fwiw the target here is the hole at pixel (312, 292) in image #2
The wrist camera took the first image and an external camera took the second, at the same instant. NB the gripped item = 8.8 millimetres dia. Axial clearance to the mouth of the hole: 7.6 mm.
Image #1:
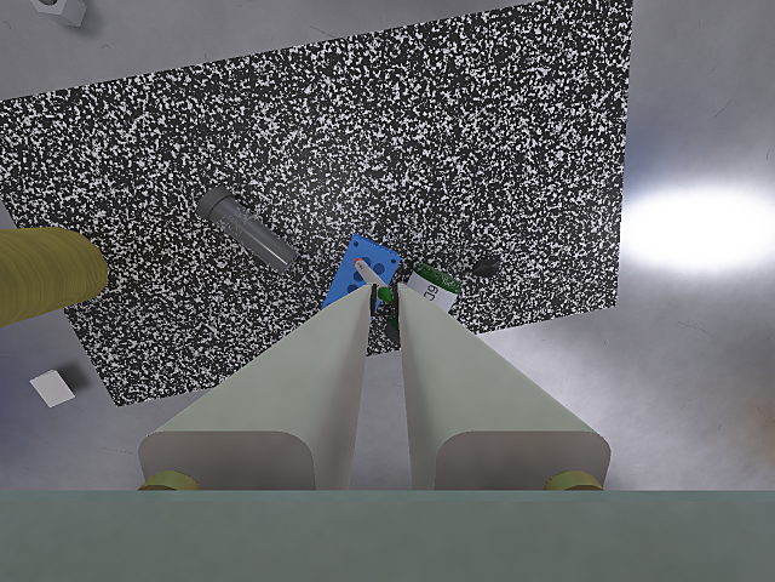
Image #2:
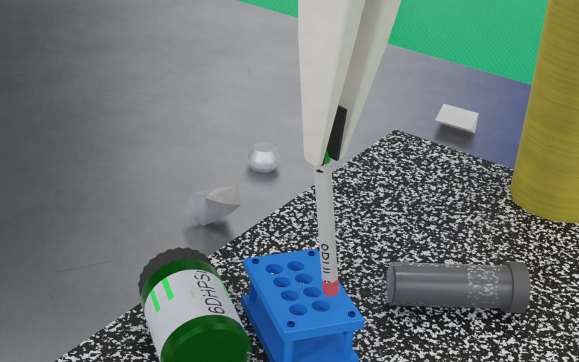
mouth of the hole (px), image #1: x=358, y=276
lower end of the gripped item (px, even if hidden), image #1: x=358, y=262
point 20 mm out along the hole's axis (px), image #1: x=358, y=281
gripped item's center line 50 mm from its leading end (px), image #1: x=370, y=276
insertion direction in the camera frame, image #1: [-0.07, -0.27, 0.96]
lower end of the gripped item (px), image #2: x=330, y=292
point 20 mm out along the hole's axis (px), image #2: x=315, y=262
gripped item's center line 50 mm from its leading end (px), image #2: x=326, y=220
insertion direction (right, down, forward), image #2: [-0.07, 0.87, 0.48]
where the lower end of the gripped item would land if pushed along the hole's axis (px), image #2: x=329, y=303
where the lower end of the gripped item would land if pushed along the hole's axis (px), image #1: x=358, y=261
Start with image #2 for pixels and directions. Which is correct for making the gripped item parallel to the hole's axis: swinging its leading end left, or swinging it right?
left
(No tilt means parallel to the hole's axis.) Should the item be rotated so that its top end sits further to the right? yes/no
yes
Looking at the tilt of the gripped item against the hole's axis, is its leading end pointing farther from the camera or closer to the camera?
farther
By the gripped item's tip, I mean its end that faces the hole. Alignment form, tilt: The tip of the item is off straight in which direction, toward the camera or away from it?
The tip is off straight by 8° away from the camera.
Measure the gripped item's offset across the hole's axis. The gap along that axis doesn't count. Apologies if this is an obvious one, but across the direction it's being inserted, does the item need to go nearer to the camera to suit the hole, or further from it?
further
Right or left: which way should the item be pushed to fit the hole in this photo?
It should be pushed to the left.
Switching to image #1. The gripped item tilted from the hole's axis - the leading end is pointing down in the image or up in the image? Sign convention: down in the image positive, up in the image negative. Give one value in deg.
-1
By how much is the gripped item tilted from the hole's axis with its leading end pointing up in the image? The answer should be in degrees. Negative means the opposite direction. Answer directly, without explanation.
1
